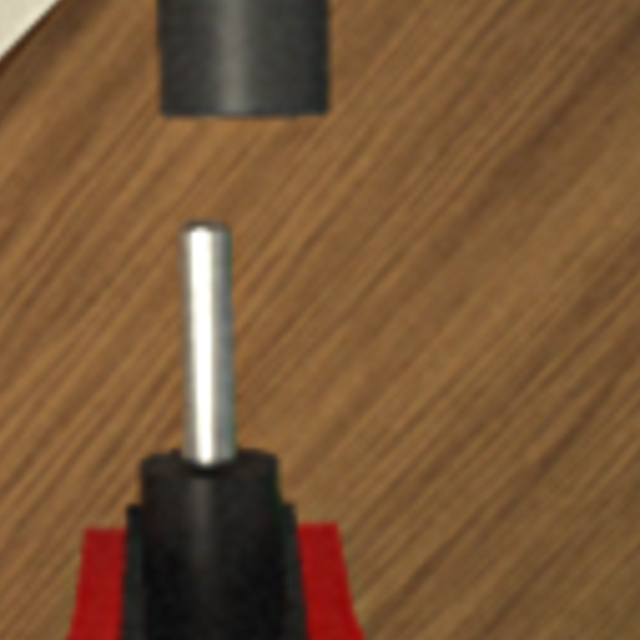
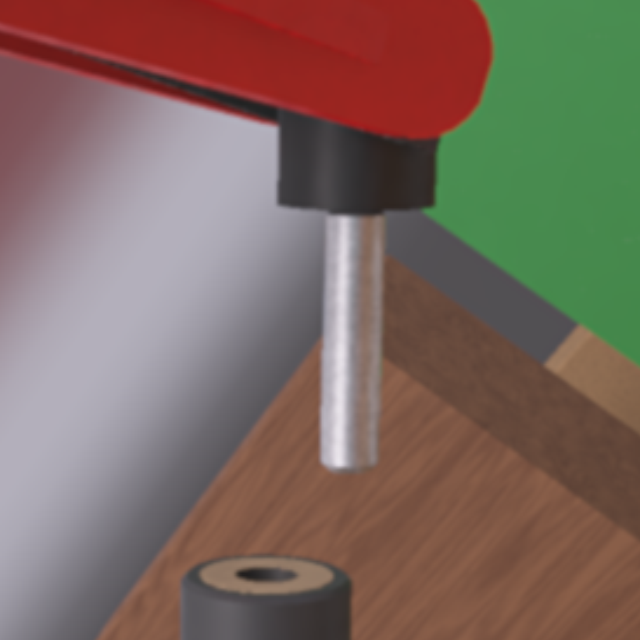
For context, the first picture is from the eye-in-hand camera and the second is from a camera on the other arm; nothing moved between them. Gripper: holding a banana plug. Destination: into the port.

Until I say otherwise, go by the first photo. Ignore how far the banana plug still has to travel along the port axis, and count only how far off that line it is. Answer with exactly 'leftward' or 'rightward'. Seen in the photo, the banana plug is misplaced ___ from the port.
leftward
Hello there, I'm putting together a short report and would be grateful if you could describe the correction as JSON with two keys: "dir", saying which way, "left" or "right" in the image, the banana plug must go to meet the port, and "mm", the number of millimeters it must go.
{"dir": "right", "mm": 3}
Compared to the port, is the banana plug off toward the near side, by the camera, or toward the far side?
Toward the far side, 5 mm.
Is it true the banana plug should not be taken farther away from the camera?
Yes
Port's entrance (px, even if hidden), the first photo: (245, 115)
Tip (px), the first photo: (203, 220)
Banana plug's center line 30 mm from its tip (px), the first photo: (213, 618)
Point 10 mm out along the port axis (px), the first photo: (248, 258)
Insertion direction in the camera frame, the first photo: [-0.02, -0.99, -0.12]
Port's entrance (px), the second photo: (266, 575)
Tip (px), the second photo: (349, 469)
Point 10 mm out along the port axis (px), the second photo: (268, 434)
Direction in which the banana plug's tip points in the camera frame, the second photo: [0.00, 0.98, 0.22]
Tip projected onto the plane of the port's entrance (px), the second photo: (347, 578)
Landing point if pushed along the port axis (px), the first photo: (201, 114)
